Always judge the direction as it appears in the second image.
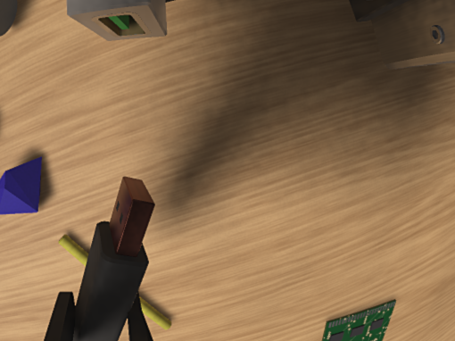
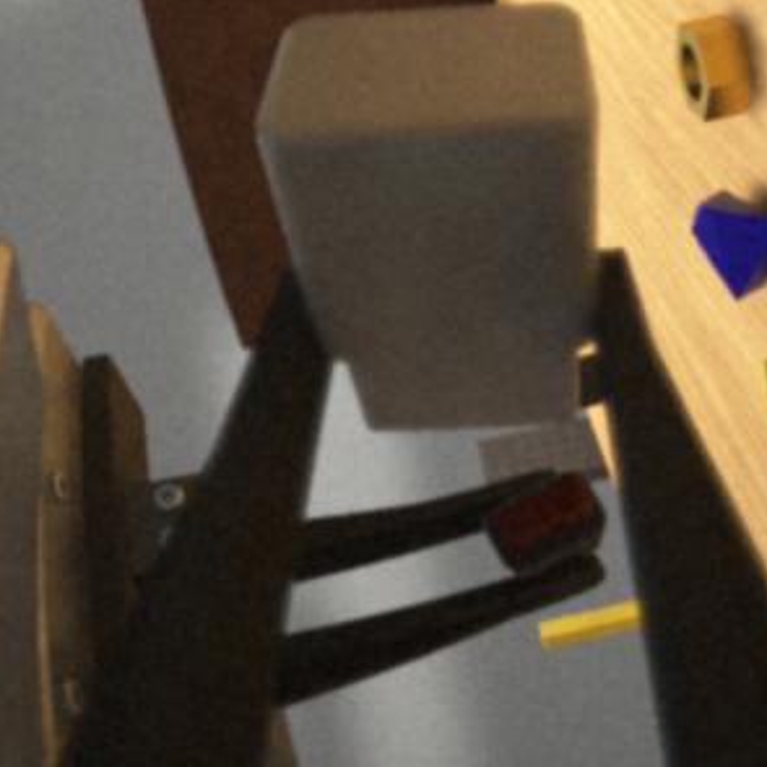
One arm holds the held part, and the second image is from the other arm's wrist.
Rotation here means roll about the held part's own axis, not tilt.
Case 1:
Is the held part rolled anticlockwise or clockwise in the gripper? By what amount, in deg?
anticlockwise, 6°
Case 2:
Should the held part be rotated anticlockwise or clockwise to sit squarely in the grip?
clockwise
